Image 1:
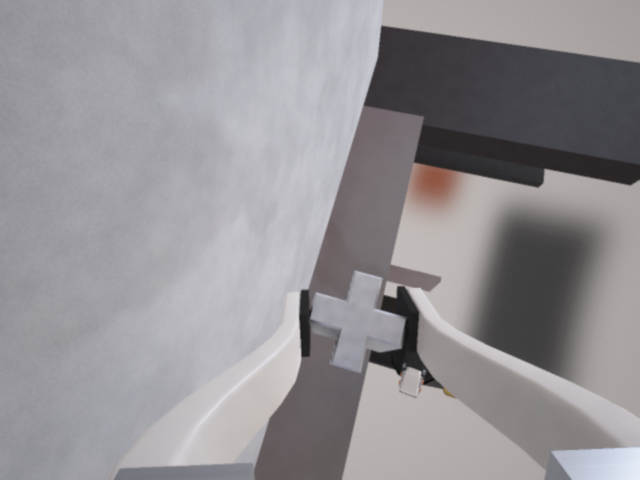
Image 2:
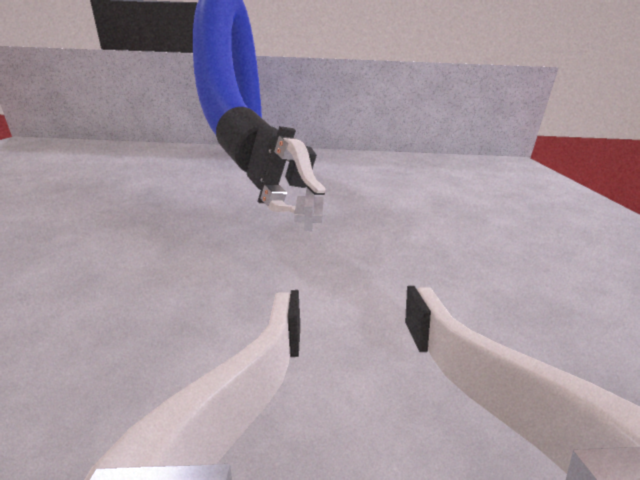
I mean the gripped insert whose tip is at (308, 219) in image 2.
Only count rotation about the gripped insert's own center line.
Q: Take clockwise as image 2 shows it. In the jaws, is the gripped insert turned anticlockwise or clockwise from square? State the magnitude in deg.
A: 17.9° anticlockwise
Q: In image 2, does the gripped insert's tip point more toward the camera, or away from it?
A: toward
